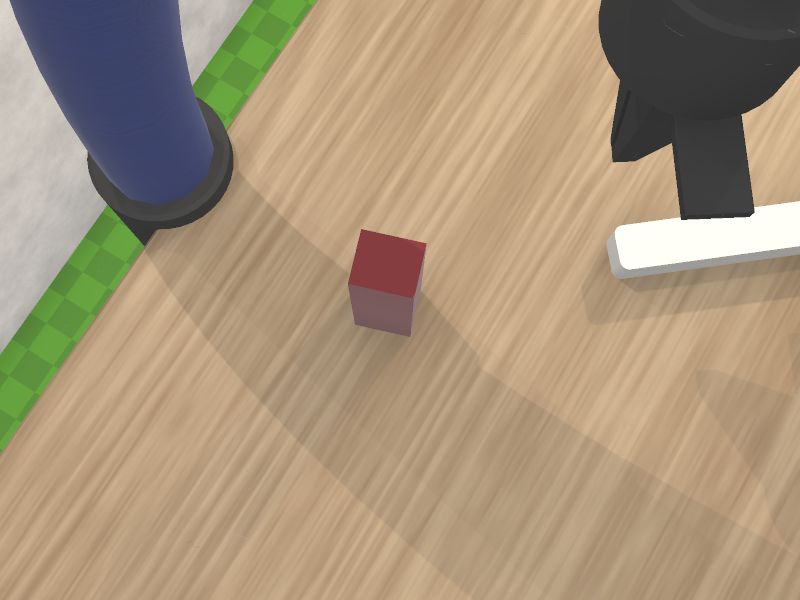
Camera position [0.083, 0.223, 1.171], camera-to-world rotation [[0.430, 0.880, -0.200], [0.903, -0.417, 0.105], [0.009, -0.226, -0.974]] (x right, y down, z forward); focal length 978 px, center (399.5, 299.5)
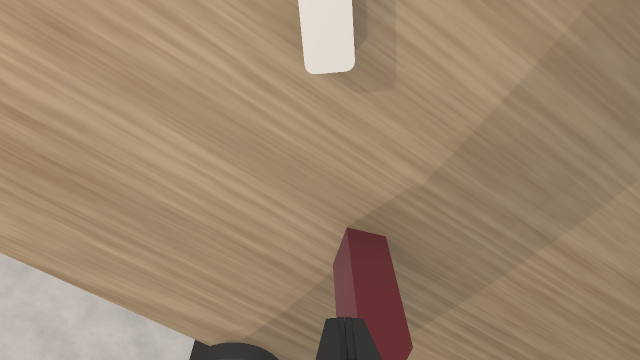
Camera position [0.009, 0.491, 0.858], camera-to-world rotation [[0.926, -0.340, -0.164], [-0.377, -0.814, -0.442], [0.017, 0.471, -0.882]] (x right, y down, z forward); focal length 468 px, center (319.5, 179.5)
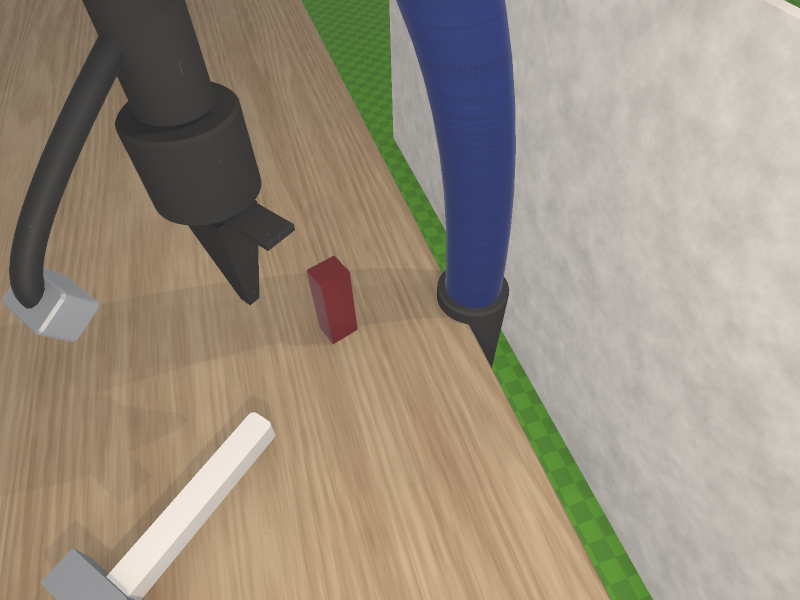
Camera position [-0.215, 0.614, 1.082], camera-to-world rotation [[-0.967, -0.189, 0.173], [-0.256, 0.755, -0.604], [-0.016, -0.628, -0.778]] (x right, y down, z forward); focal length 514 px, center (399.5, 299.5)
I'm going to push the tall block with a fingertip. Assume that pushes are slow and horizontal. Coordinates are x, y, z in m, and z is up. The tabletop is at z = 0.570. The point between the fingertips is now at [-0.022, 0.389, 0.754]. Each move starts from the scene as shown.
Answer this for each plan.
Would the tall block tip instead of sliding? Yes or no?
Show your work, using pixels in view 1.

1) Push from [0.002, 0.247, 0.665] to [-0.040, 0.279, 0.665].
Center of mass: [387, 287]
Path: [365, 363] to [387, 268]
The push is 0.095 m up, and the edge of the base is 0.015 m past the center of mass.
Tipping takes table friction over about 0.2, and most tables have more.
Answer: Yes

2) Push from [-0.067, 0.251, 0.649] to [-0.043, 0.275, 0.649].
Center of mass: [387, 287]
Path: [320, 253] to [378, 272]
The push is 0.079 m up, and the edge of the base is 0.018 m past the center of mass.
Tipping takes table friction over about 0.2, and most tables have more.
Answer: Yes
